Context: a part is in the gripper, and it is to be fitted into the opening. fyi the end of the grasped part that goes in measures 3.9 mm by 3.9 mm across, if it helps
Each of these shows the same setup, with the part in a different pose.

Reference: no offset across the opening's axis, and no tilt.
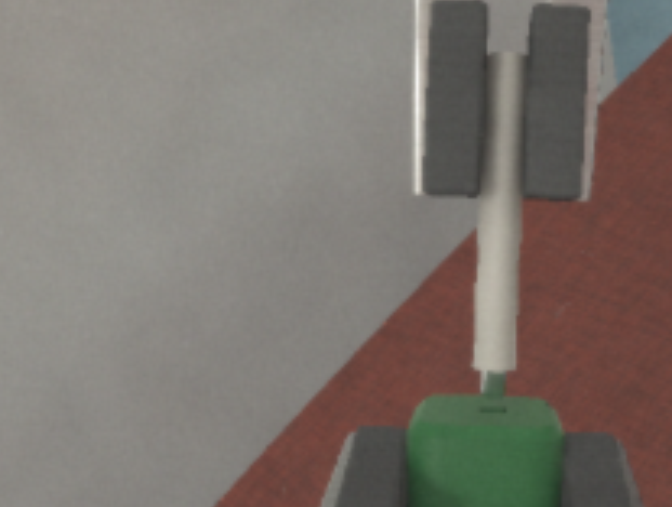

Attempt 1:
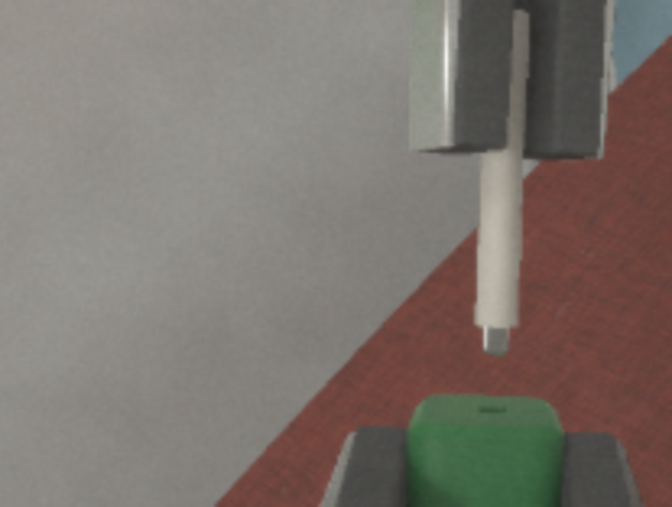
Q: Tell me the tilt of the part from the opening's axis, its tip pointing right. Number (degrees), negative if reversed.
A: +0.1

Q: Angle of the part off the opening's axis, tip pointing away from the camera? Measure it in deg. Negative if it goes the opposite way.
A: -0.1
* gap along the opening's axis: 9 mm

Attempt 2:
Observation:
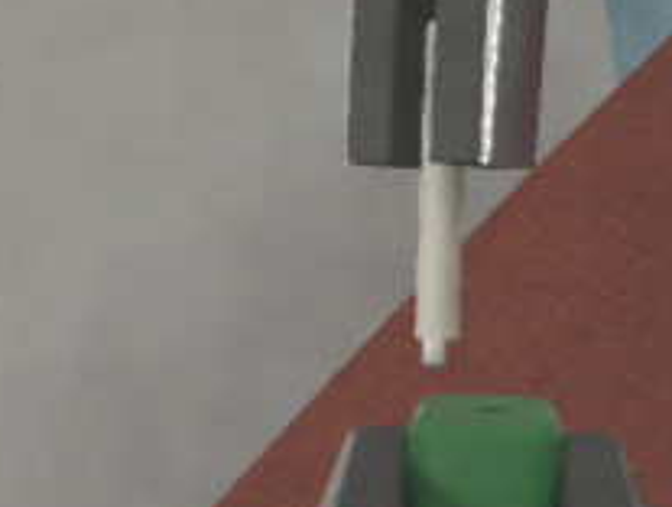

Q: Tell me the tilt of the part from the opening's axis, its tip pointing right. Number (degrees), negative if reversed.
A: +0.4

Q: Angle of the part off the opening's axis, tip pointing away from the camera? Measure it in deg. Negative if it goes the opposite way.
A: +0.4
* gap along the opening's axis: 7 mm

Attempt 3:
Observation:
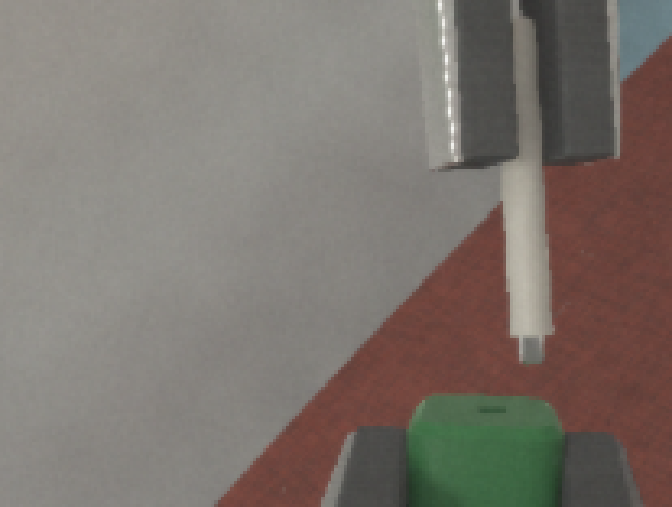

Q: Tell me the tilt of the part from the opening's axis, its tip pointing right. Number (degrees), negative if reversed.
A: +5.7

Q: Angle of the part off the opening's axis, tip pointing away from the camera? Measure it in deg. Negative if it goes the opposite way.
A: -0.8
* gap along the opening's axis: 8 mm

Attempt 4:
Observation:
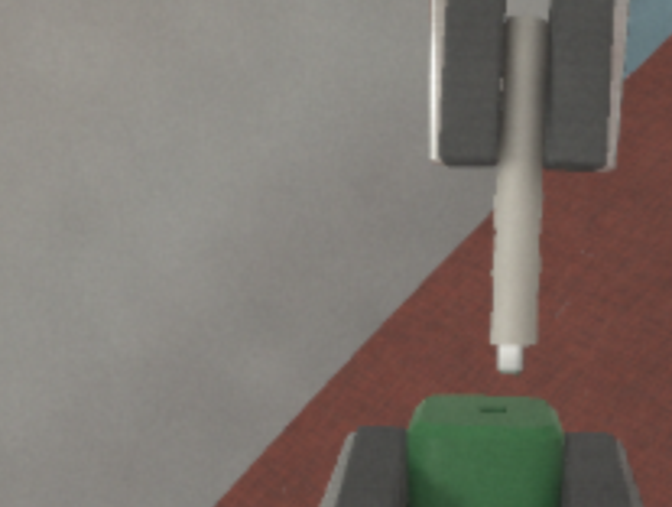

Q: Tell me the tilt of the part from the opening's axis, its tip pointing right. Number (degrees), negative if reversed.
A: 0.0

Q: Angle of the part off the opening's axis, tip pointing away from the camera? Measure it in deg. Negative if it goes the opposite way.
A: 0.0
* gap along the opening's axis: 7 mm
